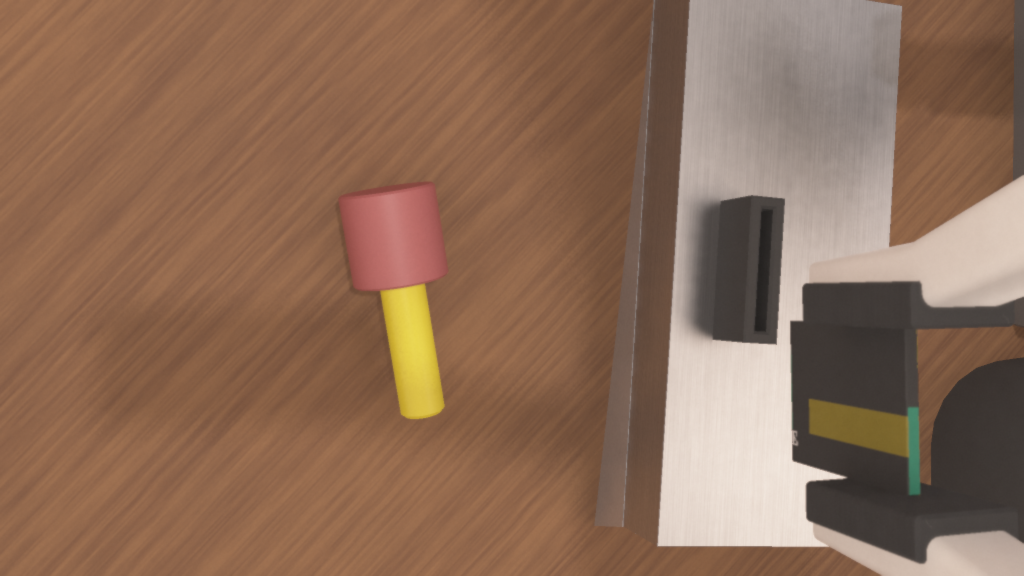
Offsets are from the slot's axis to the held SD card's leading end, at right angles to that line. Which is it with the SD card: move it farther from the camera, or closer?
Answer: Move it farther from the camera, 8.3 mm.

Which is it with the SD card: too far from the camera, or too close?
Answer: Too close to the camera, 8.3 mm.

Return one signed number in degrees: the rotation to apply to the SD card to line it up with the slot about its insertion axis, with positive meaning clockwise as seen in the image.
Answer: 4.7

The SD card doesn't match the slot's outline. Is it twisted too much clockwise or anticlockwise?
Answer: anticlockwise

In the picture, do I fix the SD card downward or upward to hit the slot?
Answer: Fix it upward in the picture.
